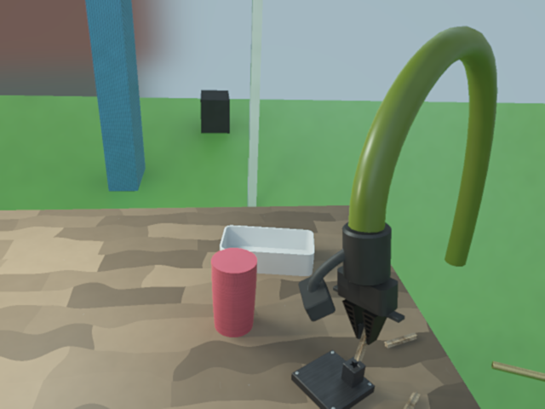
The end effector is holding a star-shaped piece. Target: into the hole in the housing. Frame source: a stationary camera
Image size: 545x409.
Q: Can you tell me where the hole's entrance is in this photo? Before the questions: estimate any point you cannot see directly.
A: (354, 364)
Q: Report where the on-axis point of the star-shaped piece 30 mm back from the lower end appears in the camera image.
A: (363, 342)
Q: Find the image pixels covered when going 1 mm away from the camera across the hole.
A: 0.5
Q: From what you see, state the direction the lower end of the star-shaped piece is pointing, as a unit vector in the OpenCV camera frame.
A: [-0.17, 0.89, 0.42]
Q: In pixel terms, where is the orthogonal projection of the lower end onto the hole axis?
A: (355, 360)
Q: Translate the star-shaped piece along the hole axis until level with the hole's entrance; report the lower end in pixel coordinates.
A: (357, 362)
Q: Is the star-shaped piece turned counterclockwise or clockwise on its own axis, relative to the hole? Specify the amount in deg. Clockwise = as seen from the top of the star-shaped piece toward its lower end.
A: Hard to tell from this view: probably between 19° clockwise and 22° counterclockwise. I'd look again from closer, or from another side.
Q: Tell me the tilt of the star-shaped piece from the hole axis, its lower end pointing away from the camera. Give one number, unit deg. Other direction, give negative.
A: -3
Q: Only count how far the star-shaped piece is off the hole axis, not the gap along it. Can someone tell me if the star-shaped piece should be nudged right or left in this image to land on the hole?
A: It should be nudged left.
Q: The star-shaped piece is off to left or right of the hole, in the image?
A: Right
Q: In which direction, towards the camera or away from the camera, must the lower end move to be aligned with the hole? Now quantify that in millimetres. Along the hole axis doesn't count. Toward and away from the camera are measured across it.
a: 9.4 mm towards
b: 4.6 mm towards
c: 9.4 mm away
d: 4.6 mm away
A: b
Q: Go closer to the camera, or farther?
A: Closer.
